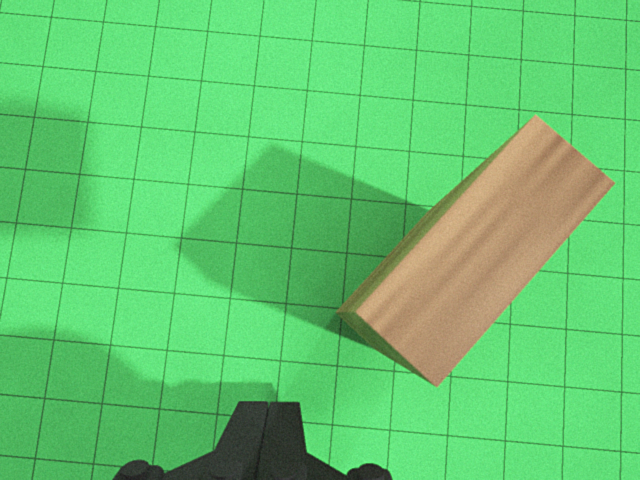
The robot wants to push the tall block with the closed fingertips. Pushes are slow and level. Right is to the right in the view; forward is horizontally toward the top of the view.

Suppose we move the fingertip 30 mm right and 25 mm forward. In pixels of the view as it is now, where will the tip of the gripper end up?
(395, 322)

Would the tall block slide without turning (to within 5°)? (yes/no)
no

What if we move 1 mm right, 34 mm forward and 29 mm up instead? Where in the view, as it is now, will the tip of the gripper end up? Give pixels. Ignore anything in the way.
(260, 276)
